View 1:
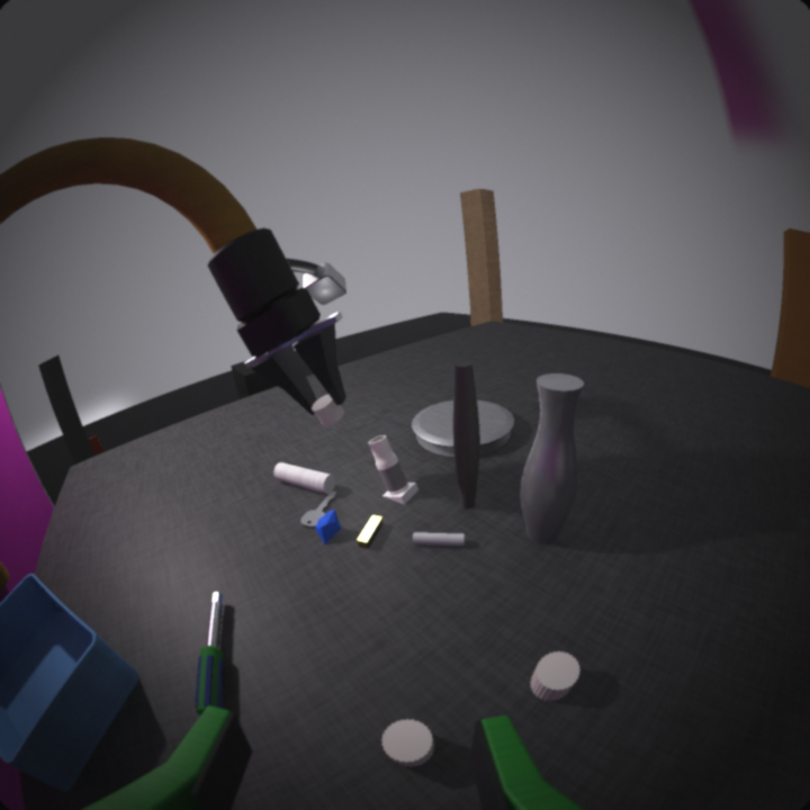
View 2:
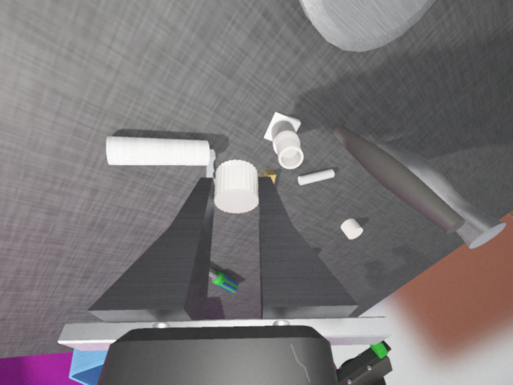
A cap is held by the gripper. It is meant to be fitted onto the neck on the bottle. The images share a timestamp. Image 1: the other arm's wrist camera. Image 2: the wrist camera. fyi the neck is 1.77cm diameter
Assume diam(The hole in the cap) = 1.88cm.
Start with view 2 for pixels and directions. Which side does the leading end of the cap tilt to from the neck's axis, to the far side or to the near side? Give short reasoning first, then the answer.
Leading end at x=236, y=174
10 mm back along its center line: x=236, y=187
If it were straight, that would be at x=236, y=183
The difference has a component of 5.0 px to the far side
At about 1.5 px/mm, that's 5.0 / 1.5 = 3.3 mm
Its rear end leans asin(3.3 / 10) = 19° that way, so its leading end points to the near side
Answer: Near side

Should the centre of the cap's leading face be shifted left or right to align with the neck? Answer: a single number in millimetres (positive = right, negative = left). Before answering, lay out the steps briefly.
Leading end at x=236, y=174, neck at x=291, y=158
Gap along the axis ≈ 31.1 mm
Pushed straight on, it lands at x=238, y=151
Its miss has a component of 51.3 px left
Scale that way ≈ 1.42 px/mm
Offset = 51.3 / 1.42 = 36.1 mm
Answer: 36.1

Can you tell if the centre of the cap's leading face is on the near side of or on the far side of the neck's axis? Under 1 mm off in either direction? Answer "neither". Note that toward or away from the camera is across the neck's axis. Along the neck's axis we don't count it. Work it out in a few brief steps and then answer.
View 2: leading end at x=236, y=174, neck at x=291, y=158
View 1: leading end at x=333, y=417, neck at x=377, y=439
Let g be the gap along the axis, d the offset away from view 2's camera, and s the offset to the right in view 2
s ≈ -36.2 mm
In view 2 it looks -1.4 mm out along the axis: 0.48 g + 0.86 d + 0.19 s = -1.4
In view 1 it looks 35.6 mm out along the axis: 0.97 g - 0.24 d - 0.08 s = 35.6
Solving: g = 31.0 mm, d = -10.9 mm
Answer: Near side

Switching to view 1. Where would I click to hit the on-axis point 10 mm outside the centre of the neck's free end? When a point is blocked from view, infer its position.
x=372, y=429

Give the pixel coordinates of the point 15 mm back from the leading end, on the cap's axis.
x=325, y=405

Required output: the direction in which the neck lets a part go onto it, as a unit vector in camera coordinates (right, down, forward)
[0.36, 0.91, 0.19]

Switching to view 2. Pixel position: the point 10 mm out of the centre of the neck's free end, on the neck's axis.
x=293, y=165

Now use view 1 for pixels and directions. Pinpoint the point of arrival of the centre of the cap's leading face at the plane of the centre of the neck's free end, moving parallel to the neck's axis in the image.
x=345, y=446

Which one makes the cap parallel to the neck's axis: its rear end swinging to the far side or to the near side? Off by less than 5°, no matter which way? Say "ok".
Far side

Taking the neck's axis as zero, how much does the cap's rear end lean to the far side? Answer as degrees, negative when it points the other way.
-18
